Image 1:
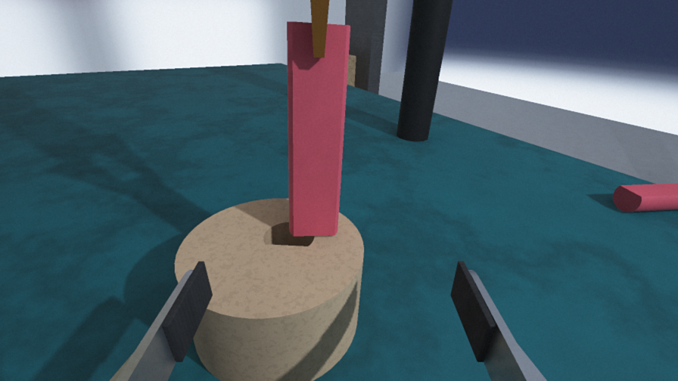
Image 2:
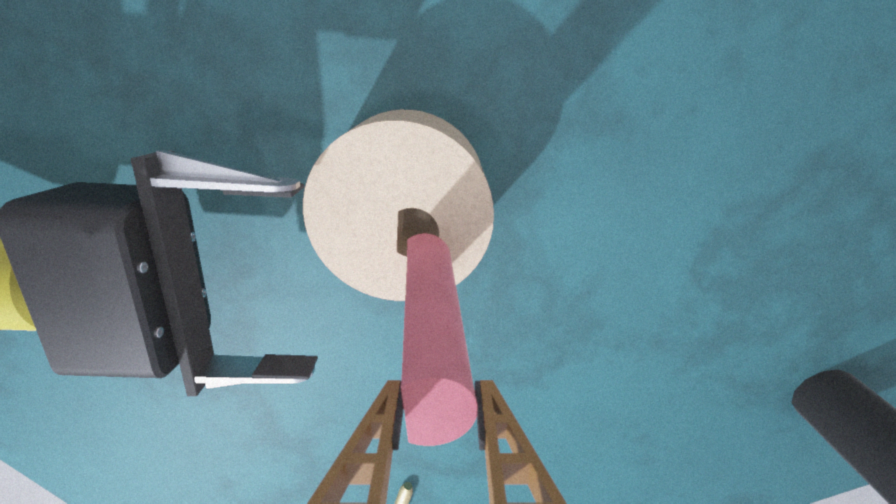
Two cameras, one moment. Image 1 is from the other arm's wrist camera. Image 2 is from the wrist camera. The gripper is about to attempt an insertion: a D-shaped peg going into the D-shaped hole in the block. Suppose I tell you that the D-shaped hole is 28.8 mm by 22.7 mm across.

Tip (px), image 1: (313, 228)
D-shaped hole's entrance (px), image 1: (289, 236)
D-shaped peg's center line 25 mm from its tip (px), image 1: (314, 189)
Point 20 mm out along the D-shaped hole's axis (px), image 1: (287, 206)
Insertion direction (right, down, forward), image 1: [-0.04, 0.87, 0.48]
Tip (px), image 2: (424, 257)
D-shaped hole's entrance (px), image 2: (412, 233)
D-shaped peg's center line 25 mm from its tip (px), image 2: (425, 280)
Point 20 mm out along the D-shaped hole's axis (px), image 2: (409, 248)
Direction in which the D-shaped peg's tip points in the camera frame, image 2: [-0.07, -0.43, 0.90]
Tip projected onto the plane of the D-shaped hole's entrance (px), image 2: (424, 256)
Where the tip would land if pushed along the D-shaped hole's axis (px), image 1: (313, 229)
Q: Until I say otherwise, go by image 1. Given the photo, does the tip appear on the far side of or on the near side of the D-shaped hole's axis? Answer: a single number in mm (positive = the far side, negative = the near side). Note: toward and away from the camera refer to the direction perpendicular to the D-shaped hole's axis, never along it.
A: +5.4
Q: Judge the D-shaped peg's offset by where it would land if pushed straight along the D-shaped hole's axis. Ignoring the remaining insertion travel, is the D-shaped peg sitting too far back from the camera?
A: Yes.
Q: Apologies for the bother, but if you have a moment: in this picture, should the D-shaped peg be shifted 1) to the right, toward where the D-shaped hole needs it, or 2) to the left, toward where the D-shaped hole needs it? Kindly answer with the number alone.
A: 2
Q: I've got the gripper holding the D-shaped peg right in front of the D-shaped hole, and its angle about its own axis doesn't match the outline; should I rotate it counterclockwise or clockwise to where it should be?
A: Rotate it 8° clockwise.
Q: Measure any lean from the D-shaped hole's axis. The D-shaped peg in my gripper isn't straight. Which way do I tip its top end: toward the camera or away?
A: Toward the camera.
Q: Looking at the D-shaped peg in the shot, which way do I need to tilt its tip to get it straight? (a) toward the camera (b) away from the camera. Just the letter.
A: b
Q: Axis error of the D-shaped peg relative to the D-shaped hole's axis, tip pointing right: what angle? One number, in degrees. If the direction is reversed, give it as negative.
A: -1
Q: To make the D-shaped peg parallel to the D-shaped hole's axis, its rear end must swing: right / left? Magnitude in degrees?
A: 1° left
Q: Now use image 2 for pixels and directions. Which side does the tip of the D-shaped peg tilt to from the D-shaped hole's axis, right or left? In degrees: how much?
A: 4° left
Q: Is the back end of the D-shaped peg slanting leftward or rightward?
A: It slants rightward.
